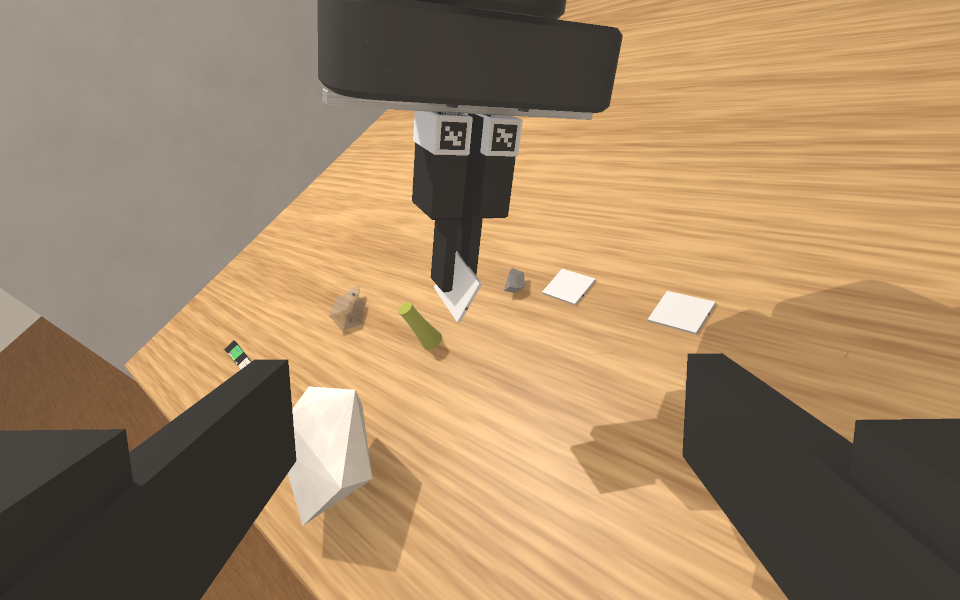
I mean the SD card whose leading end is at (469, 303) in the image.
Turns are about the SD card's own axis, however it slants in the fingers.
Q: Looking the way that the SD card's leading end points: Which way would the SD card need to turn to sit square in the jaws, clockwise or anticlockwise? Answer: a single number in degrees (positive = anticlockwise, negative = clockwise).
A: -20
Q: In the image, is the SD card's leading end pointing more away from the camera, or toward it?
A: Toward
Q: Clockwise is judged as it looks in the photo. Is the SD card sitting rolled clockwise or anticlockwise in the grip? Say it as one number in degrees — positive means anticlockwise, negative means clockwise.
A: -20
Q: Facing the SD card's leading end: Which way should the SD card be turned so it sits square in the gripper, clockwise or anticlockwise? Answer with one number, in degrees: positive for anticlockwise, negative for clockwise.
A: 20
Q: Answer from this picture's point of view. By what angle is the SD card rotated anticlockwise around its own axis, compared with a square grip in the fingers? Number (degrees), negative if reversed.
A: -20
